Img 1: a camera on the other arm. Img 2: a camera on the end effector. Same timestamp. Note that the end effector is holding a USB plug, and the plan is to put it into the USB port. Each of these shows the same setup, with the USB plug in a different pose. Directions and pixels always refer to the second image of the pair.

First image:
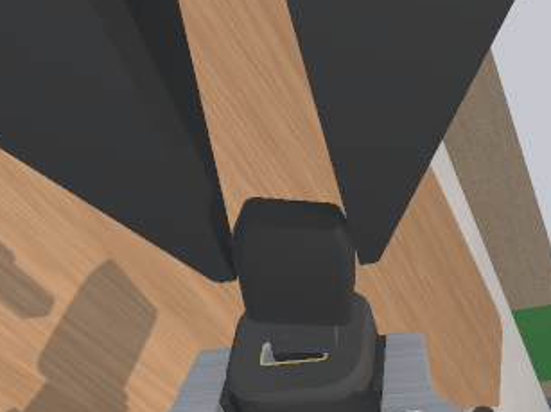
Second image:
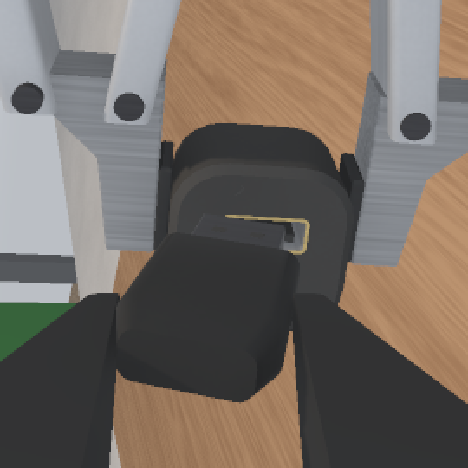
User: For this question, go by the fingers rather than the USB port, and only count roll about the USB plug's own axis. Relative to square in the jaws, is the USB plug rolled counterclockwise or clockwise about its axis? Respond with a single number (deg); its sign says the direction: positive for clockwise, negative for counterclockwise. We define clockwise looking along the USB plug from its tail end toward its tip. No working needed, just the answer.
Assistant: 5

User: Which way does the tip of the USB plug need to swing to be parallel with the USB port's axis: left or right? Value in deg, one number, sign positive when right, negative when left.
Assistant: -11

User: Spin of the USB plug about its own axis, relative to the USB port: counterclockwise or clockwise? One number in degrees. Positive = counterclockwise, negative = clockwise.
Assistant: 0

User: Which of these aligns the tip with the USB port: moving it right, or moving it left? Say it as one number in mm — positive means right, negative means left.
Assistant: 3.2
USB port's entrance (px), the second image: (264, 234)

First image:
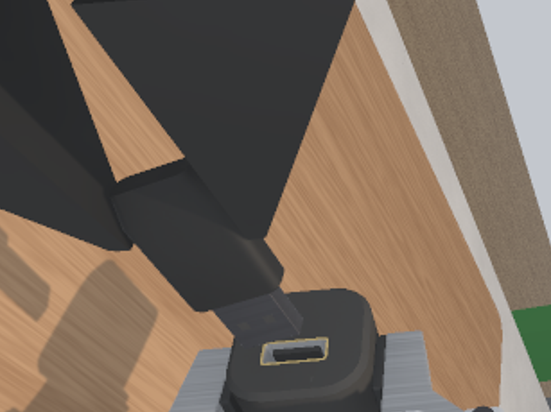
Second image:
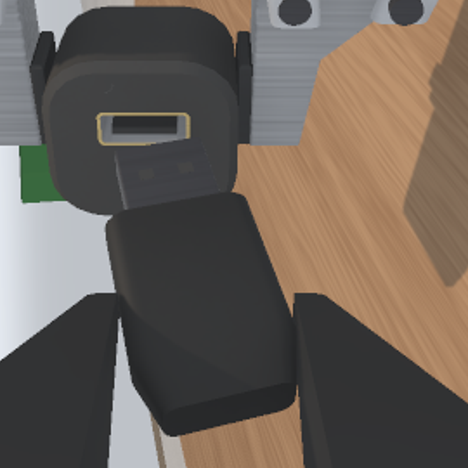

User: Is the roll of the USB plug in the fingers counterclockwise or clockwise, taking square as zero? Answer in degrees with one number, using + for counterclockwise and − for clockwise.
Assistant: -1

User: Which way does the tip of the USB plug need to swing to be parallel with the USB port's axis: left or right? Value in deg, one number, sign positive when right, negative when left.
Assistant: 15

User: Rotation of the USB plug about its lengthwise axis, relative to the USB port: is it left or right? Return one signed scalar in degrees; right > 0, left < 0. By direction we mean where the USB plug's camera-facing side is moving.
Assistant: 0

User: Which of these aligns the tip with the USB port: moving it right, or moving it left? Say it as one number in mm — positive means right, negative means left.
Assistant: -2.4
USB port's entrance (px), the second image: (143, 129)

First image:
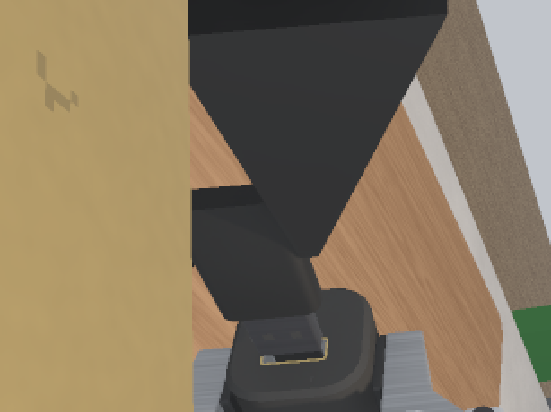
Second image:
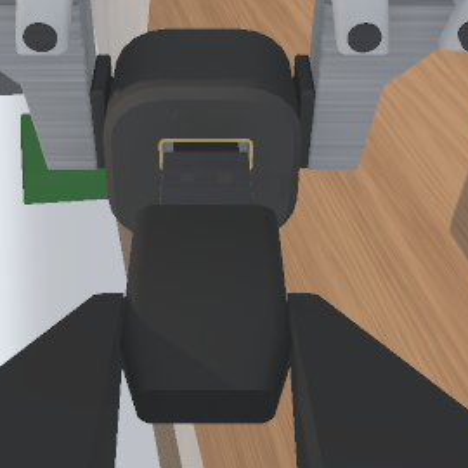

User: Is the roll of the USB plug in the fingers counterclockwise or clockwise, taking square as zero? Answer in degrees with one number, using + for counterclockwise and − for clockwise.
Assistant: 0

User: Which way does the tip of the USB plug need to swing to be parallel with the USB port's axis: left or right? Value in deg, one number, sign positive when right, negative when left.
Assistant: 0

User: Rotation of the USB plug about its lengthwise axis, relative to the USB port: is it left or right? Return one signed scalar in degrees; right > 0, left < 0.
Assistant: 0

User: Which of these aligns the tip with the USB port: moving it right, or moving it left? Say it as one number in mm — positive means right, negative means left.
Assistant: 0.0
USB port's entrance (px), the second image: (205, 155)
